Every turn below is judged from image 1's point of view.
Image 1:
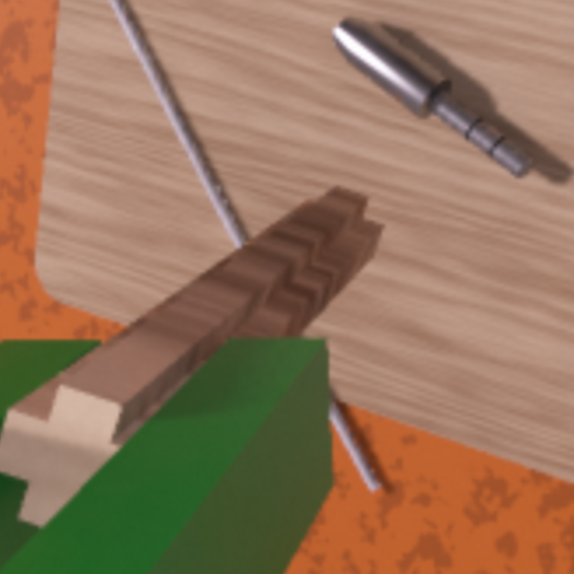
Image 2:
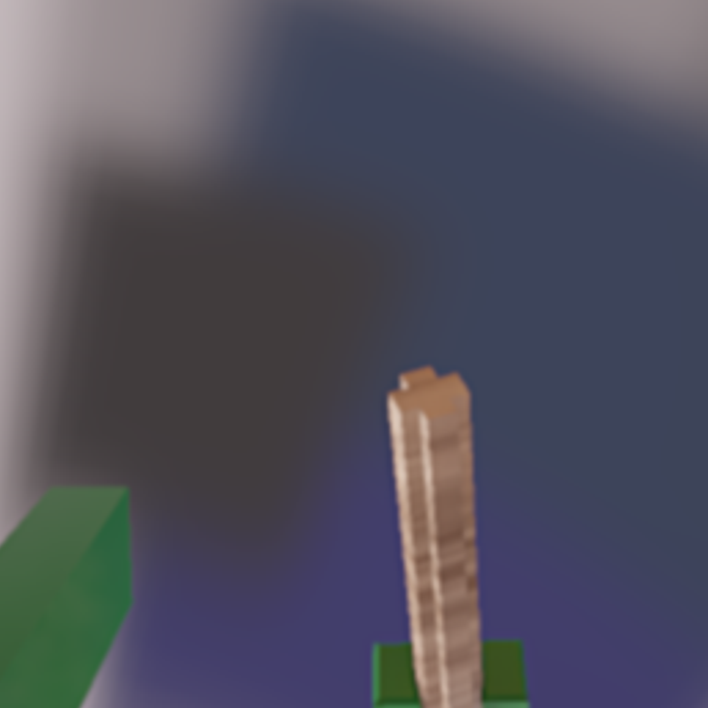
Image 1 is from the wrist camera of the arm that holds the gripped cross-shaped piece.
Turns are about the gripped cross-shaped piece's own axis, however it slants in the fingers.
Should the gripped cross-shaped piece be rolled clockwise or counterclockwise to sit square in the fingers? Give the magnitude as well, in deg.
20° counterclockwise
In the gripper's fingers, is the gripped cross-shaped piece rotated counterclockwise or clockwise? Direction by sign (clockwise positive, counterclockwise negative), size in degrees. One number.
20
